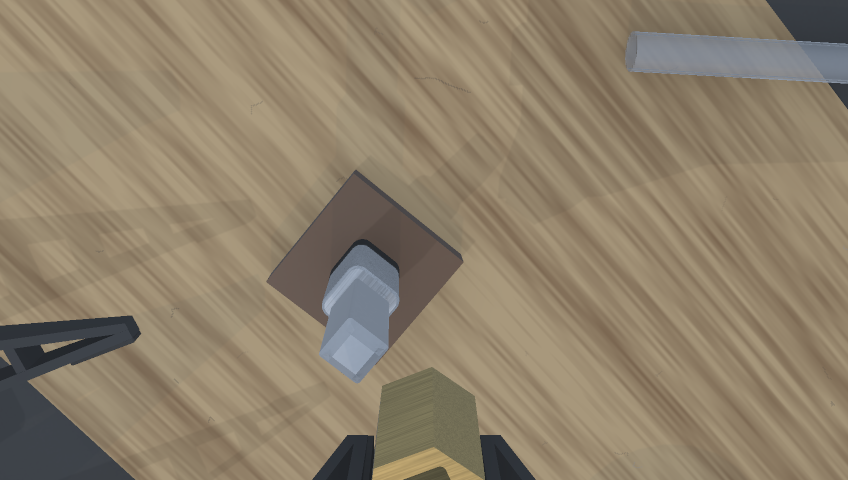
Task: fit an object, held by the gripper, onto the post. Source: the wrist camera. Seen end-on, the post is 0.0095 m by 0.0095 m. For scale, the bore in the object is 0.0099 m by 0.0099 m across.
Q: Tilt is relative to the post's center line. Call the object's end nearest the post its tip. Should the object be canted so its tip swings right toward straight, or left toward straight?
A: Left

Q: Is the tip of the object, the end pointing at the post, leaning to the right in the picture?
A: Yes

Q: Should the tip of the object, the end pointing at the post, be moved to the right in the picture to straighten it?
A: No

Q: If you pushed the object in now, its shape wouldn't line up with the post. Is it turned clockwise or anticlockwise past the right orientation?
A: It's turned clockwise past it.

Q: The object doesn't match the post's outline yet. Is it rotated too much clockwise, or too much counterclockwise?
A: It's rotated too much clockwise.

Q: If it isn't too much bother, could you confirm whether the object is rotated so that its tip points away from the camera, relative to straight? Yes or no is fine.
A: No

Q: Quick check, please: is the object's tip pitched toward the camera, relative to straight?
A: Yes

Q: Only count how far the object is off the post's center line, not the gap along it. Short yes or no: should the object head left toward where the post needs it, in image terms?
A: Yes

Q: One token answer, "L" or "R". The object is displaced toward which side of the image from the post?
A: R

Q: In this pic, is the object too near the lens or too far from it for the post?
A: Too far

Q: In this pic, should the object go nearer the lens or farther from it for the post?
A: Nearer
